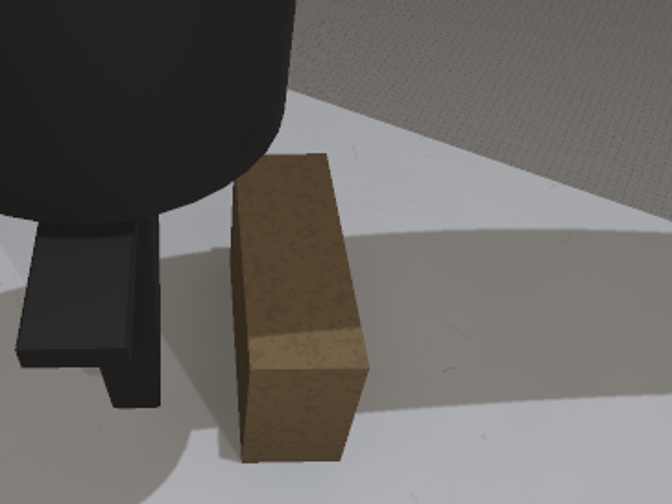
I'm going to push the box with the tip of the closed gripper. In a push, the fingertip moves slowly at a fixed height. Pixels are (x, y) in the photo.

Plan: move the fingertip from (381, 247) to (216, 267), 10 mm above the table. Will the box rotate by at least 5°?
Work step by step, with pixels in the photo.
In the photo, it goes mostly left.
The center of mass is at (285, 302). Projected to the push's height, it's at (281, 332).
The push's line passes above the center of mass.
Pushing left, above the center of mass, turns it counterclockwise.
Answer: Yes
